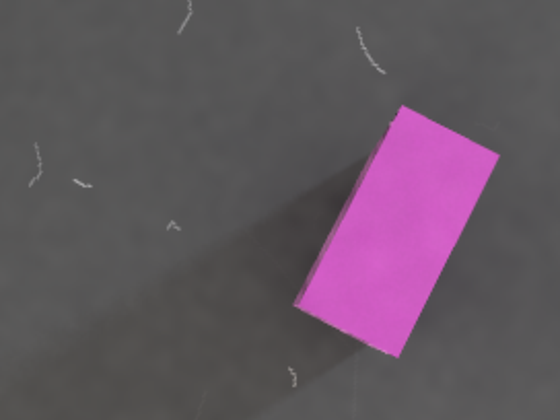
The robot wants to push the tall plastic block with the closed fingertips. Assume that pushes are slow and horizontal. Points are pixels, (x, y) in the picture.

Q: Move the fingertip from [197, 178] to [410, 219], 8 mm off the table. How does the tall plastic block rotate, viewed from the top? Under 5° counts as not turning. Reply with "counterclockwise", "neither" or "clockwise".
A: clockwise
